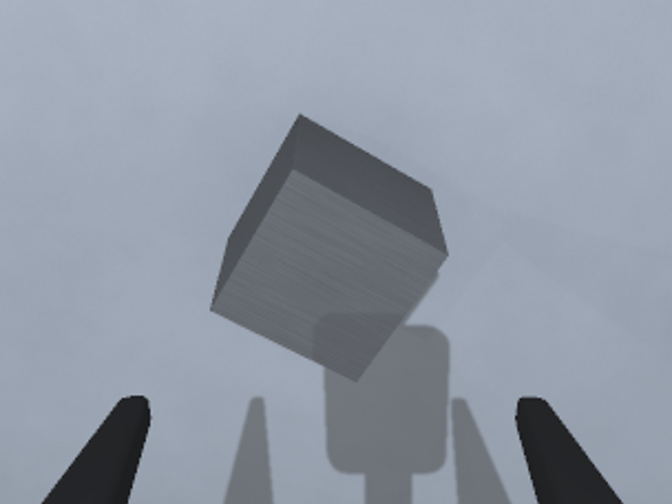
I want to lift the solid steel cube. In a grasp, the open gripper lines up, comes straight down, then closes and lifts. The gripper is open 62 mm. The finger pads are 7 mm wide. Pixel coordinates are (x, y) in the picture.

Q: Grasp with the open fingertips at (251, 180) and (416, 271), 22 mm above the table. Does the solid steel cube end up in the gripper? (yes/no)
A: yes
